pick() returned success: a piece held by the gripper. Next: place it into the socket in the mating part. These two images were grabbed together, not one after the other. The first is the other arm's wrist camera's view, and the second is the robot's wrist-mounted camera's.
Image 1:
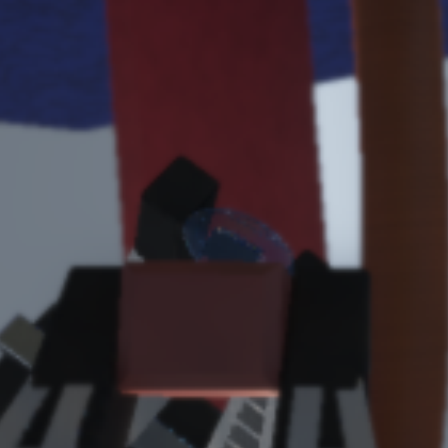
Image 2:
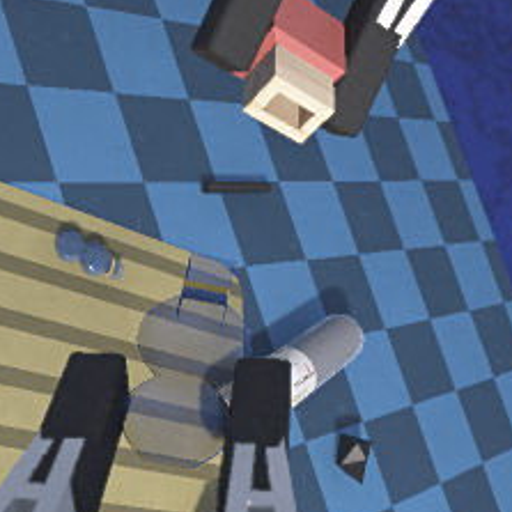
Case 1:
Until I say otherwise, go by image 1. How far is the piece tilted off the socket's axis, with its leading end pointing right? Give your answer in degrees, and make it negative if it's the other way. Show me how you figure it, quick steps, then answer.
Leading end at (228, 254)
30 mm back along its center line: (248, 245)
If it were straight, that would be at (254, 284)
The difference has a component of 5.6 px left
At about 6.44 px/mm, that's 5.6 / 6.44 = 0.9 mm
Its tail end leans asin(0.9 / 30) = 2° that way, so its leading end points right
Final answer: 2
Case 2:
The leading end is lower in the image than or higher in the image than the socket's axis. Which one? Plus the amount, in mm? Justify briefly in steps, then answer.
Leading end at (228, 254), socket at (231, 345)
Gap along the axis ≈ 24.1 mm
Pushed straight in, it lands at (200, 221)
Its miss has a component of 124.0 px up in the image
Scale that way ≈ 8.94 px/mm
Offset = 124.0 / 8.94 = 13.9 mm
Final answer: higher, 13.9 mm
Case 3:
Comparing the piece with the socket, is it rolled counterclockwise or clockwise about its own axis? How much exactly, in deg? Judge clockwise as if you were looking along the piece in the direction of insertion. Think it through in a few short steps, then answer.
Across its leading end, its midline runs from (206, 241) to (251, 267)
Matched to the socket, that would run from (202, 254) to (254, 254)
So it's rolled about 29° counterclockwise
Final answer: counterclockwise, 29°
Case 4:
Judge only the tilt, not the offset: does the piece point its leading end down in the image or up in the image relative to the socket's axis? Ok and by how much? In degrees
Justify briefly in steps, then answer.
Leading end at (228, 254)
30 mm back along its center line: (248, 245)
If it were straight, that would be at (254, 284)
The difference has a component of 38.3 px up in the image
At about 6.36 px/mm, that's 38.3 / 6.36 = 6.0 mm
Its tail end leans asin(6.0 / 30) = 12° that way, so its leading end points down in the image
Final answer: down, 12°
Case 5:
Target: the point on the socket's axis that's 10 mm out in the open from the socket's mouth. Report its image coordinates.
(242, 352)
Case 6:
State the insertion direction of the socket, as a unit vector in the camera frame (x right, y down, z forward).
[0.02, -0.18, -0.98]
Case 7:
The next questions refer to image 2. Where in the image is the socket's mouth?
(288, 112)
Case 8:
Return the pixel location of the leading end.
(212, 262)
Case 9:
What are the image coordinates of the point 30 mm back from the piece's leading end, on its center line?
(171, 446)
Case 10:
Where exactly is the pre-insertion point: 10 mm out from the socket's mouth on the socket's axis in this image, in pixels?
(287, 156)
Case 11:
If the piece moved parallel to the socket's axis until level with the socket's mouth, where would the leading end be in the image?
(221, 151)
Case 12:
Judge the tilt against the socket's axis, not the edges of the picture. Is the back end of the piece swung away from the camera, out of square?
Yes
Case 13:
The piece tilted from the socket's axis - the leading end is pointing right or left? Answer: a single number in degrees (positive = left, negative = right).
-8
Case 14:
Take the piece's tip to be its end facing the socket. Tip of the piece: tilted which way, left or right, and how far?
8° to the right
